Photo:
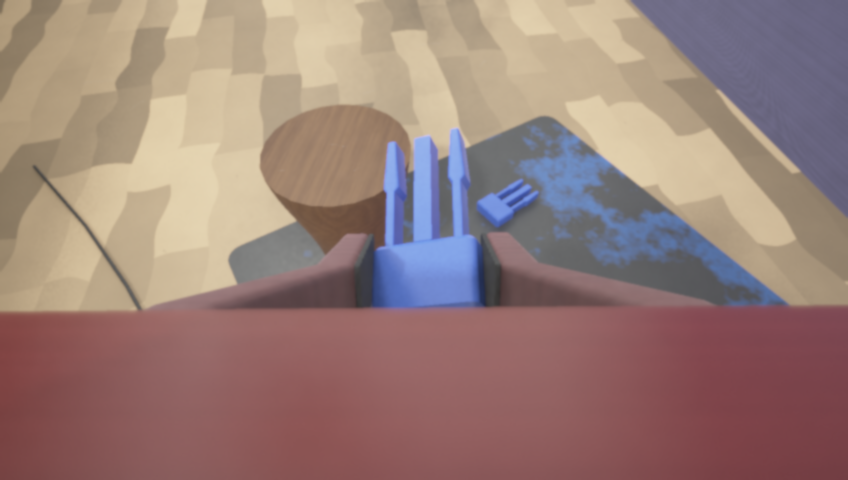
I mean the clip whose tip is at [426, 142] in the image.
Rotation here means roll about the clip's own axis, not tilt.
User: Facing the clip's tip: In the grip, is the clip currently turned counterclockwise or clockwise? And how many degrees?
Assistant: Clockwise, 19 degrees
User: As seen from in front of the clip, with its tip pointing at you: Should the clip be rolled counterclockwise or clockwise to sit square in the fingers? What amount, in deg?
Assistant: Counterclockwise, 19 degrees
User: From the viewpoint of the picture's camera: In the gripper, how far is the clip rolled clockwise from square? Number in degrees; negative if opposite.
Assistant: -19
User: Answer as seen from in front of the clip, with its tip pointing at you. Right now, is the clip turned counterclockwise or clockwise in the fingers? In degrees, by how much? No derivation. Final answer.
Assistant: Clockwise, 19 degrees
